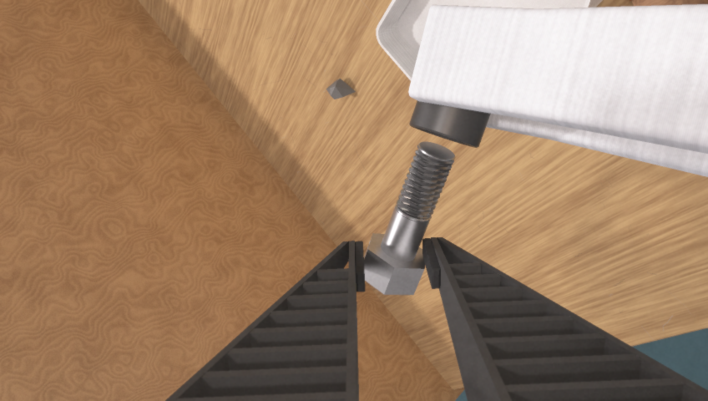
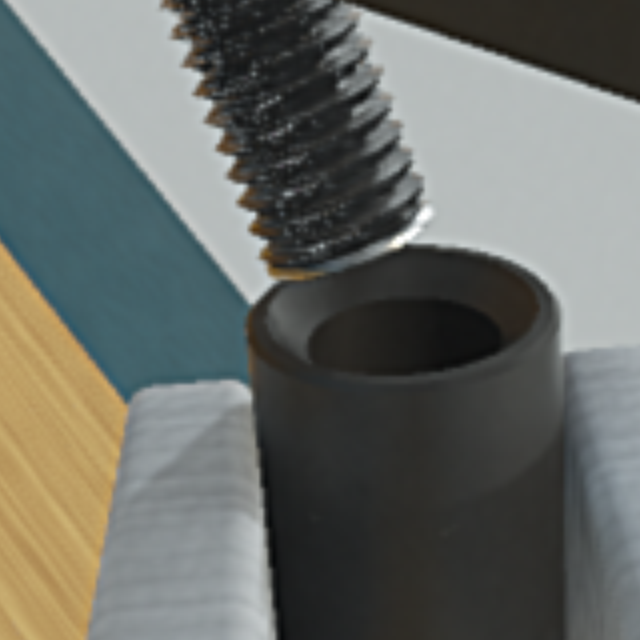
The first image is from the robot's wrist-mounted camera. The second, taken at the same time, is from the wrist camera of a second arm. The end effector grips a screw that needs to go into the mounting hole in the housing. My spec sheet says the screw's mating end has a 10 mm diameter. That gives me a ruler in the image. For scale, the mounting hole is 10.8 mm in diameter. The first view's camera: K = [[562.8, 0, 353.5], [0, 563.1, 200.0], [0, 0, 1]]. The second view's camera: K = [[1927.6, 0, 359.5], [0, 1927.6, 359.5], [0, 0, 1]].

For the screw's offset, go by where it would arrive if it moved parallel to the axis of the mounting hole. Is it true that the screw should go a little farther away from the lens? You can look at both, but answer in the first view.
No
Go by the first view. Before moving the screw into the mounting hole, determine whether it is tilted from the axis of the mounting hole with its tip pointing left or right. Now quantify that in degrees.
right, 2 deg
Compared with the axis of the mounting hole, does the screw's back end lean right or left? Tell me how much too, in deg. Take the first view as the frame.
left, 2 deg
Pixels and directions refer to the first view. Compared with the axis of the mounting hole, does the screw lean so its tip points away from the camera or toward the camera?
toward
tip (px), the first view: (437, 149)
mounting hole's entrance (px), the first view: (443, 136)
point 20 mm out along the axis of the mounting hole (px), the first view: (415, 215)
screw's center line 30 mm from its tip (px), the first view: (398, 250)
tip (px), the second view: (351, 246)
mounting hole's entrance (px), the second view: (402, 309)
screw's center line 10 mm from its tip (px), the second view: (285, 74)
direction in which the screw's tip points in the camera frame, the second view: [0.35, 0.88, 0.31]
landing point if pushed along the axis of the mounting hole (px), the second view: (355, 300)
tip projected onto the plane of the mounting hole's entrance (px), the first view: (441, 136)
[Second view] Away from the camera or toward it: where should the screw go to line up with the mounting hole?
Toward it
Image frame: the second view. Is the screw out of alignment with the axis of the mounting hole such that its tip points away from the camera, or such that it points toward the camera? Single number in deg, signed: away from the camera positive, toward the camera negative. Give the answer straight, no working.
-9
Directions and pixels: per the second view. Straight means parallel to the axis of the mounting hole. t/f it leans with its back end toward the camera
false
